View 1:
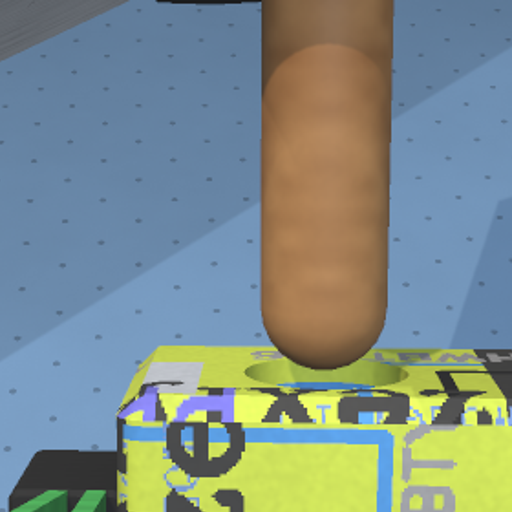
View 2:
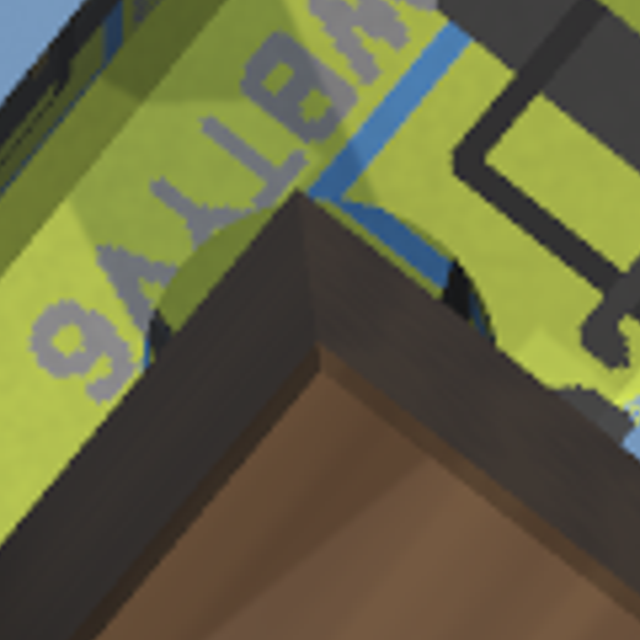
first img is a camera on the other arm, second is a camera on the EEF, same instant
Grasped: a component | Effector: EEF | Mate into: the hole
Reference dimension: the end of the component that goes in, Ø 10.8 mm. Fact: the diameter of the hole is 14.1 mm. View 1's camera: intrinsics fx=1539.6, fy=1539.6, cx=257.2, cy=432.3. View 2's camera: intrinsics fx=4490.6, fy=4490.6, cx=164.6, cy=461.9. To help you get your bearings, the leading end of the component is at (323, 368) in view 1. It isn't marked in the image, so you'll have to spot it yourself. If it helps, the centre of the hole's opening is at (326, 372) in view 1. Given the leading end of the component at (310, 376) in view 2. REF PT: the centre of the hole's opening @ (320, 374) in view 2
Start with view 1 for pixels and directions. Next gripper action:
It's lined up and straight, so guide it straight in.
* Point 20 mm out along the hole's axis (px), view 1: (331, 136)
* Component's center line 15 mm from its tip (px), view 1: (325, 192)
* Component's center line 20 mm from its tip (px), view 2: (327, 515)
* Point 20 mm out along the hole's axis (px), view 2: (343, 510)
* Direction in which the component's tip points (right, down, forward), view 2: [0.00, -0.26, 0.97]
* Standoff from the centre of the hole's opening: 0.3 mm
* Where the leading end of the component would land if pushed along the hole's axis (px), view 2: (310, 374)
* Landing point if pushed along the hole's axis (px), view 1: (323, 371)
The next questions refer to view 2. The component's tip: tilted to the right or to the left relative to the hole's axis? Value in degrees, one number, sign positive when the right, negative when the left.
0
